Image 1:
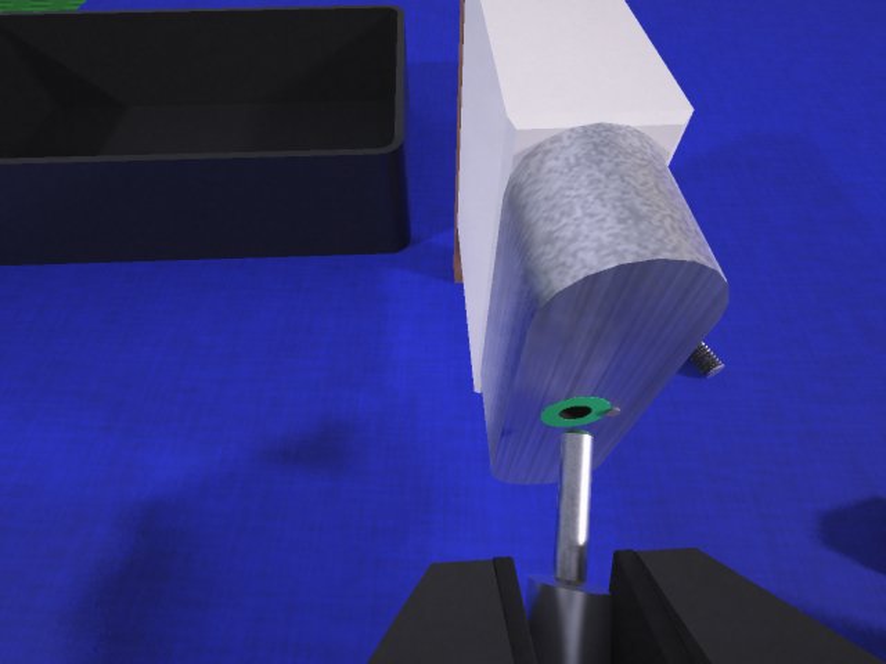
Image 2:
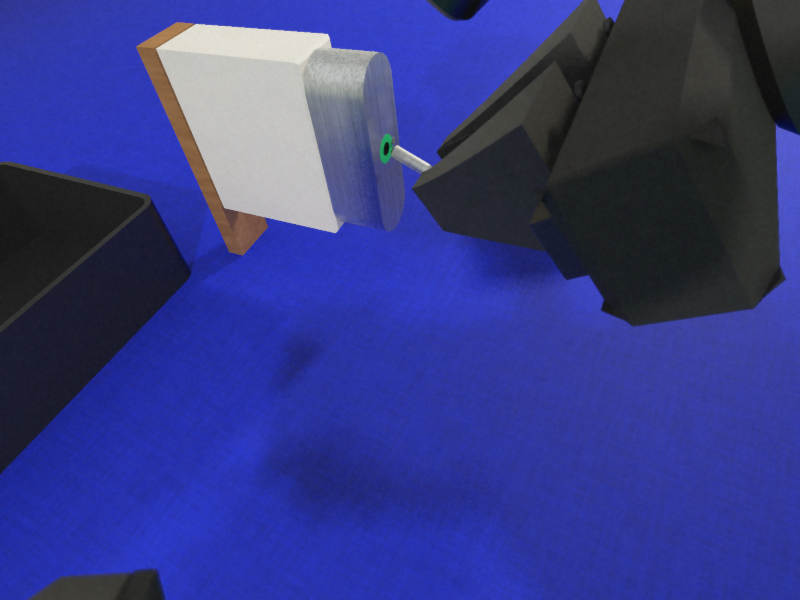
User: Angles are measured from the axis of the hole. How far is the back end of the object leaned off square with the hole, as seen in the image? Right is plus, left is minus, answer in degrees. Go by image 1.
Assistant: -16°

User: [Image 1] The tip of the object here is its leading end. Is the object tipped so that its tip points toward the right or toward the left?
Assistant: Its tip points toward the right.

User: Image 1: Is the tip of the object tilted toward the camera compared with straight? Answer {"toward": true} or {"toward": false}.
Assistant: {"toward": true}
